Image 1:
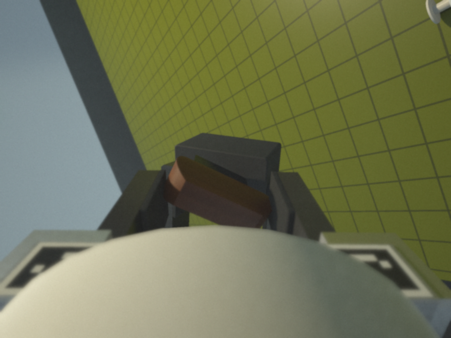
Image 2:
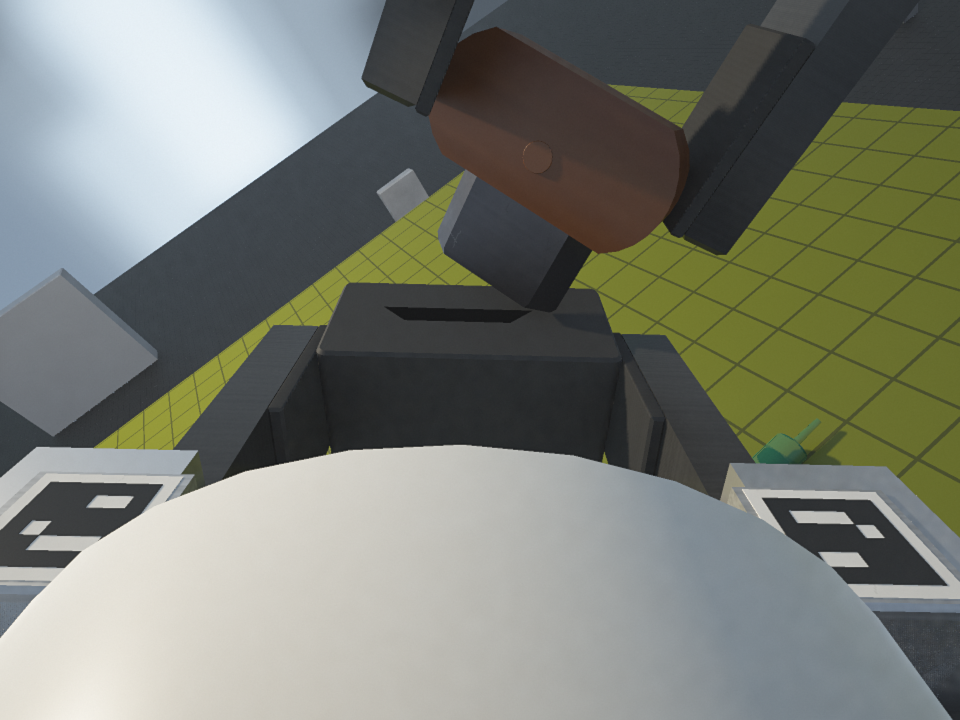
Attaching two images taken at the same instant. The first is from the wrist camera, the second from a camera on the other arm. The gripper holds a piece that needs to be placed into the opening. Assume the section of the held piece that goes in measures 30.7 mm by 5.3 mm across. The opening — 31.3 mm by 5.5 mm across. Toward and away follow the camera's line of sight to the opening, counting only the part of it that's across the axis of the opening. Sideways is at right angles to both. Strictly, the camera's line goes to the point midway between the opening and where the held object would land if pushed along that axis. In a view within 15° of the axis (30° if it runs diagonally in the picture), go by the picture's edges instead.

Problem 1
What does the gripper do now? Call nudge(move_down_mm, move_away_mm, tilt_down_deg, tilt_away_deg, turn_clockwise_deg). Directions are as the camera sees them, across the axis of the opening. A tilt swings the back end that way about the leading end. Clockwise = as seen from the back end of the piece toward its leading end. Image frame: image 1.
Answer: nudge(-0.1, 8.4, -17, 16, -26)

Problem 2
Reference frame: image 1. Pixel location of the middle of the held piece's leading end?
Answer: [219, 170]

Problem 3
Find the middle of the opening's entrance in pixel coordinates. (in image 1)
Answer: [213, 174]

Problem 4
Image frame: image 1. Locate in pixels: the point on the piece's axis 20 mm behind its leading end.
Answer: [218, 186]

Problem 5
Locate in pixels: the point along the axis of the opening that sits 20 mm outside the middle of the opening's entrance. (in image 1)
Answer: [197, 187]

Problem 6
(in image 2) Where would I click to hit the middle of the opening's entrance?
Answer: [457, 314]

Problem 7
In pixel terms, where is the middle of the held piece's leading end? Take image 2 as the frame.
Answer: [488, 277]

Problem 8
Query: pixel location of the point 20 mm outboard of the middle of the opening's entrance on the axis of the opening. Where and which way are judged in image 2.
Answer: [458, 220]

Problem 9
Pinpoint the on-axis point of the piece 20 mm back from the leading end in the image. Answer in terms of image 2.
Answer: [532, 191]

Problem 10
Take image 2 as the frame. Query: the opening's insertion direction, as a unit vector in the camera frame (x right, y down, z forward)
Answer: [-0.03, 0.84, 0.54]

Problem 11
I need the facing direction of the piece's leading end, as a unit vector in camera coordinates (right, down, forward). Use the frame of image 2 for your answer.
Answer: [-0.42, 0.75, 0.52]

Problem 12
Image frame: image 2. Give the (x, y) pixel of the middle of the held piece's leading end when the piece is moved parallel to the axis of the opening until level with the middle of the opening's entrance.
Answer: [487, 302]

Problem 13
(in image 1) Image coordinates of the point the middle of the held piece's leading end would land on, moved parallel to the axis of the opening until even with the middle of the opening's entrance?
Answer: [223, 166]
